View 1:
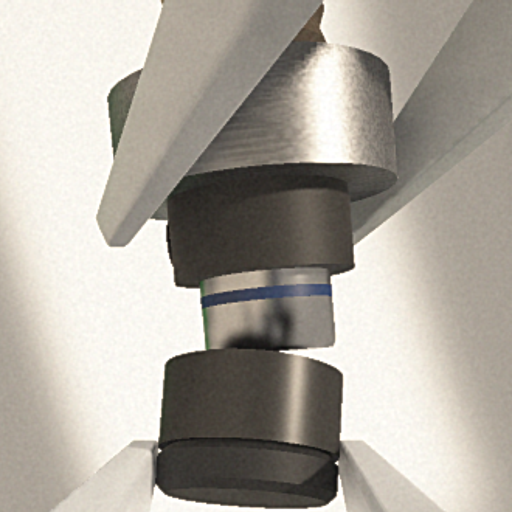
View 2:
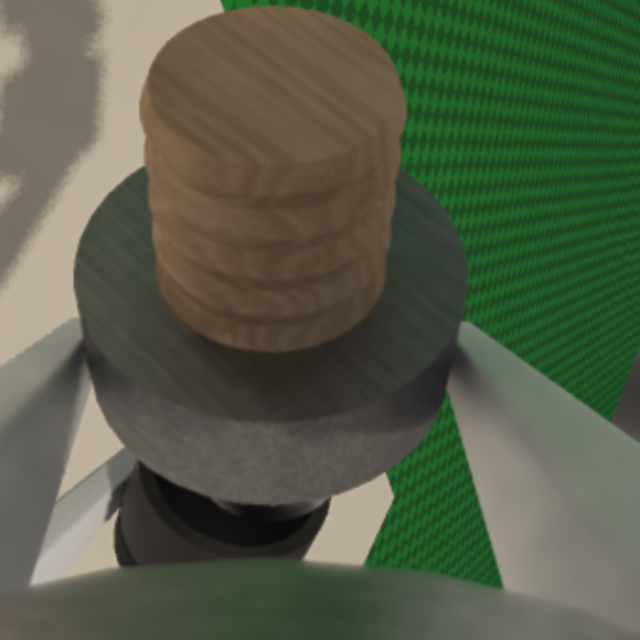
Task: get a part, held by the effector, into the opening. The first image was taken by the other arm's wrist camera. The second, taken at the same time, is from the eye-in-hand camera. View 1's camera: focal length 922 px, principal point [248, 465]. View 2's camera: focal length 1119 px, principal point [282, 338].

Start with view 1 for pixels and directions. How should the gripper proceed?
Swing the part's back end 9.0° to the right and 14.3° further from the camera, pivoting on its leading end. Shift the part 3.1 mm to the left and 3.0 mm nearer to the camera. Then slide it straight in.
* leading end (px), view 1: [271, 353]
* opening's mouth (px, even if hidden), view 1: [253, 373]
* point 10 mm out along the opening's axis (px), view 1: [257, 322]
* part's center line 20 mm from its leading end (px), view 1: [261, 247]
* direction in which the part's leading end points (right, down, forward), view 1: [0.09, 0.99, 0.10]
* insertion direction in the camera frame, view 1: [-0.07, 0.99, -0.14]
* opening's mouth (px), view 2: [236, 473]
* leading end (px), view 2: [269, 459]
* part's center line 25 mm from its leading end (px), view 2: [270, 368]
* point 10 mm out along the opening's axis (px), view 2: [252, 438]
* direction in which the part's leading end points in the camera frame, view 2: [-0.01, 0.63, 0.78]
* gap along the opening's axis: 5.0 mm
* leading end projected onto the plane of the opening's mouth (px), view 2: [260, 476]
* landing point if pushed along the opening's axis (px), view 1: [269, 378]
